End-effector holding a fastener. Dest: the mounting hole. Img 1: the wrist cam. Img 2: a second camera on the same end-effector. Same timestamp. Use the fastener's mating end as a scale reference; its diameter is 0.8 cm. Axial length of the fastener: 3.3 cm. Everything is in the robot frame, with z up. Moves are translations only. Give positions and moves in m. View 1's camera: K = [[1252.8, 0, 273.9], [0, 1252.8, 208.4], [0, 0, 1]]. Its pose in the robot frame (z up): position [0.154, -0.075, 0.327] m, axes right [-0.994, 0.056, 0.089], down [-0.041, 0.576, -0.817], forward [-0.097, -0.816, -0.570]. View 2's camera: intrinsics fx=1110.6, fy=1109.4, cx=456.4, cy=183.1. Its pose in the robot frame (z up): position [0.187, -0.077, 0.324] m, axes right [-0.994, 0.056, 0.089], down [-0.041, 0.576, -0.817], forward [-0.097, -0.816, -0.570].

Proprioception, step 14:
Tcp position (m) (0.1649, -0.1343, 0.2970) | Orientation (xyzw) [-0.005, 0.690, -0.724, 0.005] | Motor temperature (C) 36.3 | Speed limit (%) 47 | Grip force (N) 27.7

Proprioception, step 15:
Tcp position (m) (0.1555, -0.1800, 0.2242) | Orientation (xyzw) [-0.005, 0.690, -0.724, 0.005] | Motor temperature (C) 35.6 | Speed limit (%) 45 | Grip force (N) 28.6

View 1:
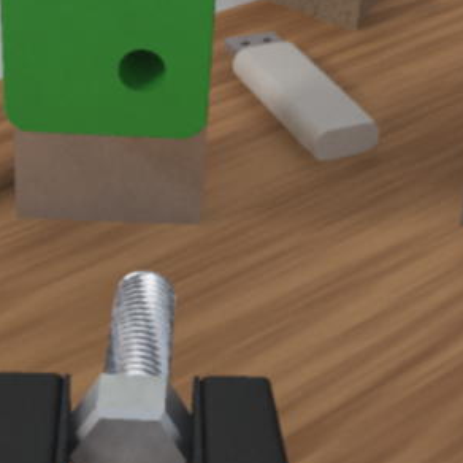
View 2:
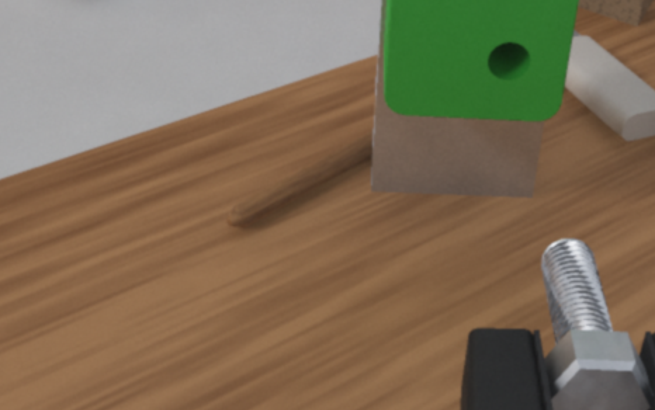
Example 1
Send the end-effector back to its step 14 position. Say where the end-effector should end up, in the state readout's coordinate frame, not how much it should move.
(0.1649, -0.1343, 0.2970)
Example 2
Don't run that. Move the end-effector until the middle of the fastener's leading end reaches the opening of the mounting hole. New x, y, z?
(0.1578, -0.2442, 0.2219)
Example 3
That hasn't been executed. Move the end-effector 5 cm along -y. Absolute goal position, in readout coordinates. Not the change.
(0.1555, -0.2300, 0.2242)
